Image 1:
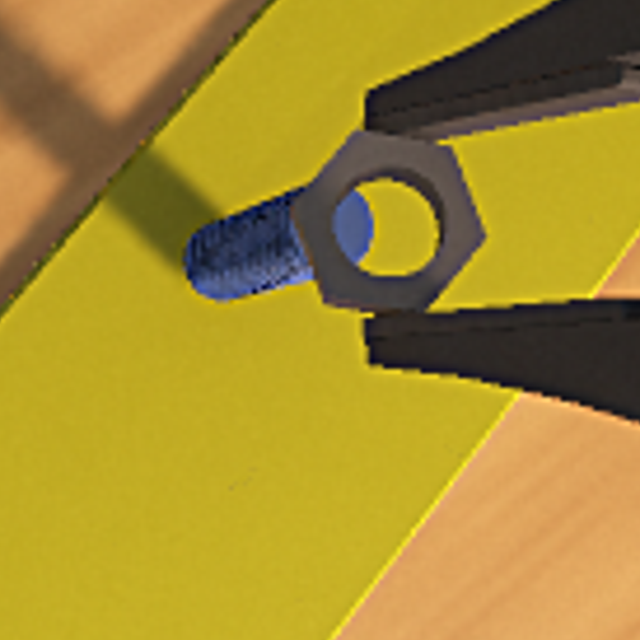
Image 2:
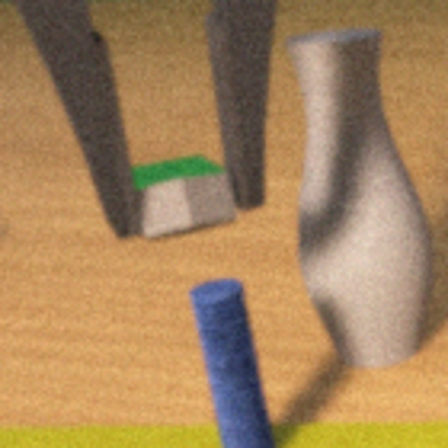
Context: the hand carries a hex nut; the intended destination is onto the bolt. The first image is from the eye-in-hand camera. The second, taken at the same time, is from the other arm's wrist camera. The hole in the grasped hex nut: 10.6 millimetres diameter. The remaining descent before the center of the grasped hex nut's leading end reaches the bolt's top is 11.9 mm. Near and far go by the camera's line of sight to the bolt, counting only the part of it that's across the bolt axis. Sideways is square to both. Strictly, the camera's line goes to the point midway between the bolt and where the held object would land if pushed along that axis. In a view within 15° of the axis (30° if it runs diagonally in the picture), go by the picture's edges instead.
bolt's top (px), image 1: (332, 225)
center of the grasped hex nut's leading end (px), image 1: (384, 233)
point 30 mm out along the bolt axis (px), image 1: (456, 184)
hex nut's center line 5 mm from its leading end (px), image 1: (387, 226)
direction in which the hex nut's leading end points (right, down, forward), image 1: [0.03, 0.04, 1.00]
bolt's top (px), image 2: (216, 287)
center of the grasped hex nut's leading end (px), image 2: (192, 230)
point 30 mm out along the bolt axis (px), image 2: (183, 129)
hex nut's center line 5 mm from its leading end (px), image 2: (185, 203)
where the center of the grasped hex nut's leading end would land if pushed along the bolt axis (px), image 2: (205, 291)
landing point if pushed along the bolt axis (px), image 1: (339, 246)
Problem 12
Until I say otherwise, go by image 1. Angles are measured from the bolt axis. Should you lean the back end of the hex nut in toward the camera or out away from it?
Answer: away
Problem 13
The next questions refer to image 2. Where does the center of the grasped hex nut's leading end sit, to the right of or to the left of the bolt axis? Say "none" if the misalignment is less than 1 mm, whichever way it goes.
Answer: left
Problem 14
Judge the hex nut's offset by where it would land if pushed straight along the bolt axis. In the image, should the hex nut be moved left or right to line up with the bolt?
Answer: Right
